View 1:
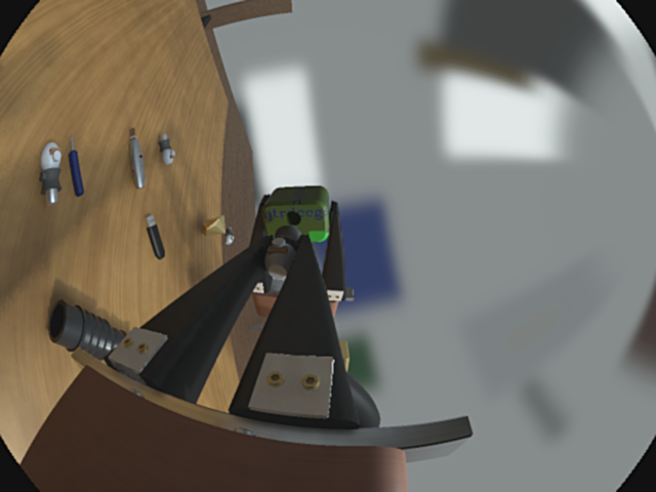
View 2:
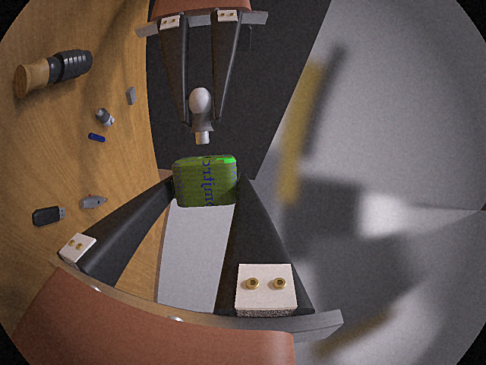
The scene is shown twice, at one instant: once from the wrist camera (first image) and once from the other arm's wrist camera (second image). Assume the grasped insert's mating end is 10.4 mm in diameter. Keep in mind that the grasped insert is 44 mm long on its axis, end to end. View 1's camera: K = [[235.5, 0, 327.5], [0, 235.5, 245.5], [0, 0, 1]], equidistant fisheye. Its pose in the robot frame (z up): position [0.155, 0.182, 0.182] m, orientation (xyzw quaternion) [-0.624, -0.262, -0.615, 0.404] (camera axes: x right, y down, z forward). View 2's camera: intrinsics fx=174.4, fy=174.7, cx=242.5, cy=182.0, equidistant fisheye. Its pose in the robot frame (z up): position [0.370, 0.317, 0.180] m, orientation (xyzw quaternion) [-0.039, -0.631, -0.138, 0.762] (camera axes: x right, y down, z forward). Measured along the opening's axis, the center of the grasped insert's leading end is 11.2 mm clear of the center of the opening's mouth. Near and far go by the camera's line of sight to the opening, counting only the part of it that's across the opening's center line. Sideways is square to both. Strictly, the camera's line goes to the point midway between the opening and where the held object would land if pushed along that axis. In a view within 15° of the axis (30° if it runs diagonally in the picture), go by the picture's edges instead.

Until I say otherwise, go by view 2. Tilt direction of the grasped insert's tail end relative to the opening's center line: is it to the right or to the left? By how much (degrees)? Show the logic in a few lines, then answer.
Tip at (202, 143)
30 mm back along its center line: (200, 106)
If it were straight, that would be at (201, 105)
The difference has a component of 0.6 px to the left
At about 1.29 px/mm, that's 0.6 / 1.29 = 0.5 mm
Its tail end leans asin(0.5 / 30) = 1° that way, so its tip points to the right
Answer: 1 degree left

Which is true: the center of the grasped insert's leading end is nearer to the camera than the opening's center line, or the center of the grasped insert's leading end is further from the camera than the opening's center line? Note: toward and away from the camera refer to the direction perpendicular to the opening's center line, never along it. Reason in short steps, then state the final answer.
View 2: tip at (202, 143), opening at (204, 157)
View 1: tip at (291, 230), opening at (293, 218)
Let g be the gap along the axis, d the offset away from view 2's camera, and s the offset to the right in view 2
s ≈ -0.4 mm
In view 2 it looks 10.7 mm out along the axis: 0.99 g + 0.12 d = 10.7
In view 1 it looks 8.2 mm out along the axis: 0.49 g - 0.75 d - 0.44 s = 8.2
Solving: g = 11.2 mm, d = -3.4 mm
Answer: nearer

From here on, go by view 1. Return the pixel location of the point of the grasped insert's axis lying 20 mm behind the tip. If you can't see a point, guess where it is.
(285, 247)

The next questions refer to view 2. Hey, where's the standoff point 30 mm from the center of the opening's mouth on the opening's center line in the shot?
(202, 120)

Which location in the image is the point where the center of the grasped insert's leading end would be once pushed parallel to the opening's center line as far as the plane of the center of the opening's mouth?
(203, 158)

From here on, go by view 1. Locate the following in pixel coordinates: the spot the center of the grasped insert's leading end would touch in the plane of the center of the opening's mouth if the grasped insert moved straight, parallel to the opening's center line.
(293, 222)

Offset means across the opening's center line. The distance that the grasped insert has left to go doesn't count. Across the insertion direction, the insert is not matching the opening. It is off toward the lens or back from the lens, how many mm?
Back from the lens, 3.2 mm.

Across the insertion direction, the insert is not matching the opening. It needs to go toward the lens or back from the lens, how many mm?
Toward the lens, 3.2 mm.
